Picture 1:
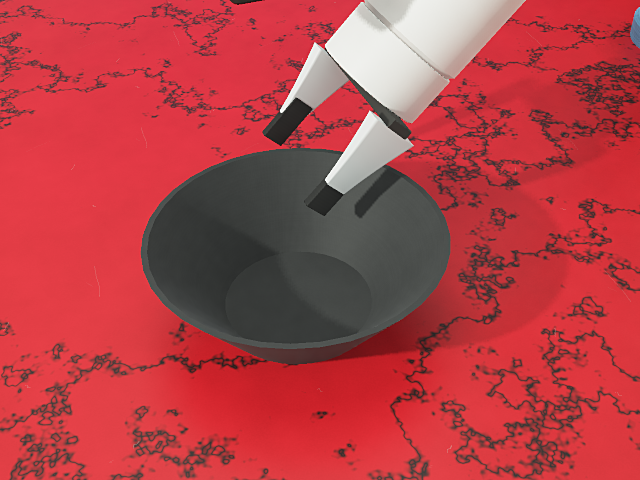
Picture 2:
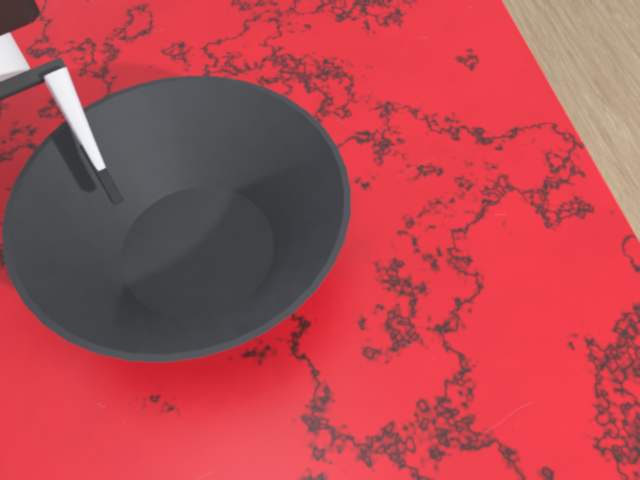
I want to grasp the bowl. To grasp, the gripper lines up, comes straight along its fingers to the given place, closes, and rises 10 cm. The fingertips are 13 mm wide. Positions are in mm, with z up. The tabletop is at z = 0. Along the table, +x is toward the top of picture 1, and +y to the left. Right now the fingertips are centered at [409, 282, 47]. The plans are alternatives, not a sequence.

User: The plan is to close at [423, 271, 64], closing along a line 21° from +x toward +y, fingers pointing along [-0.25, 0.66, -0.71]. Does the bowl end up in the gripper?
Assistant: No.

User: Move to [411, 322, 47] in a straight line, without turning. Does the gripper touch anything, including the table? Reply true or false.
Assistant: false
